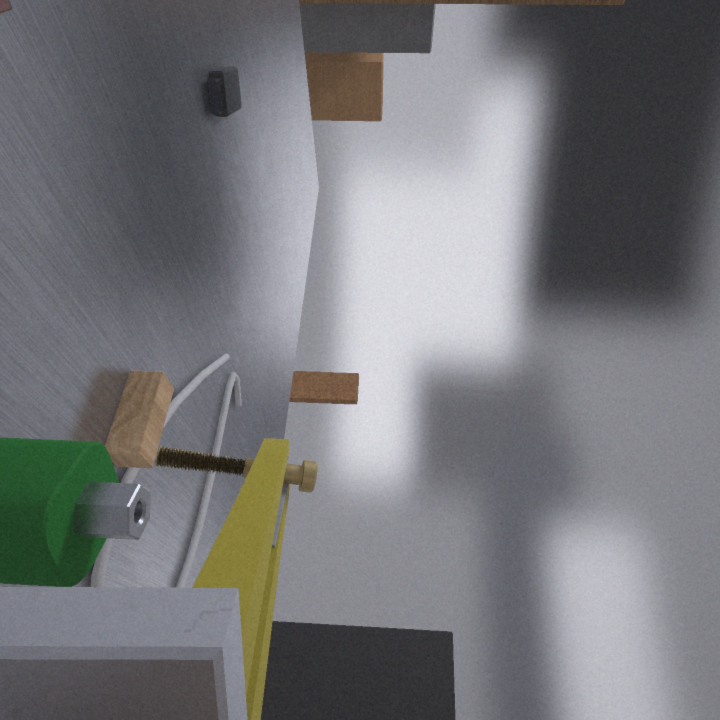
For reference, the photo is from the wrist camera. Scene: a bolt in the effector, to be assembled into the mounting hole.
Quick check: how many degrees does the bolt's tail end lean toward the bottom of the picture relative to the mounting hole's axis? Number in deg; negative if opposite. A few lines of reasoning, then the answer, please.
Leading end at (157, 455)
30 mm back along its center line: (283, 472)
If it were straight, that would be at (283, 461)
The difference has a component of 10.1 px toward the bottom of the picture
At about 4.25 px/mm, that's 10.1 / 4.25 = 2.4 mm
Its tail end leans asin(2.4 / 30) = 5° that way, so its leading end points toward the top of the picture
=> 5
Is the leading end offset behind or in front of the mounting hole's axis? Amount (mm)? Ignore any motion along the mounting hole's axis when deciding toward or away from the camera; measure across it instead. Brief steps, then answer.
Leading end at (157, 455), mounting hole at (140, 512)
Gap along the axis ≈ 6.1 mm
Pushed straight in, it lands at (132, 454)
Its miss has a component of 15.7 px toward the viewer
Scale that way ≈ 1.8 px/mm
Offset = 15.7 / 1.8 = 8.7 mm
=> 8.7 mm in front
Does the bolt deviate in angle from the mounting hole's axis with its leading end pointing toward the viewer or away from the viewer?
Toward
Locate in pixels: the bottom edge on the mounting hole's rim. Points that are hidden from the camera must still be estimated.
(138, 523)
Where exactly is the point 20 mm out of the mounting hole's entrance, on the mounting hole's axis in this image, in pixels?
(220, 516)
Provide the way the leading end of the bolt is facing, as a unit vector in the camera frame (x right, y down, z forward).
[-0.97, -0.17, -0.18]
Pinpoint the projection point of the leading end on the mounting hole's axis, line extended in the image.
(164, 513)
